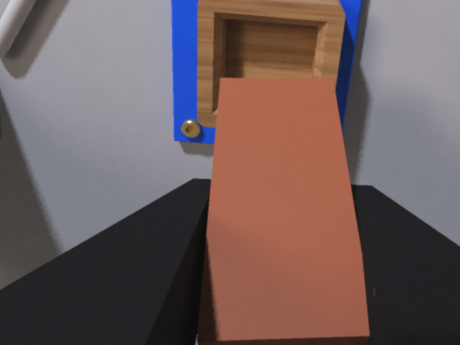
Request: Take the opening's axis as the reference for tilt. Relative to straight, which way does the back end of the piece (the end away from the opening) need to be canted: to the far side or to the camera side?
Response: Camera side
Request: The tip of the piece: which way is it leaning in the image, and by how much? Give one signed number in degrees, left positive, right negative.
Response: 6°
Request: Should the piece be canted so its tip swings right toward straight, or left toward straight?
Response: Right
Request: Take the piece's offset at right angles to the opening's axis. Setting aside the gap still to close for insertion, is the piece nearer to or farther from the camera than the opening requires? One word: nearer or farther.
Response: farther
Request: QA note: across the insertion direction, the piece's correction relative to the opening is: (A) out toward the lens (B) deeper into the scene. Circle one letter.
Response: A
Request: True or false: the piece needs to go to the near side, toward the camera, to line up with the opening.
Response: True
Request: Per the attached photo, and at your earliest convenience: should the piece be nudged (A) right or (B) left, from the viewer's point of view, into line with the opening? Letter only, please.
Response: B
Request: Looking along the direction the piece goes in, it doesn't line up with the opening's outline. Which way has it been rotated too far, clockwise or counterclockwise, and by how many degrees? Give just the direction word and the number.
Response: counterclockwise 3
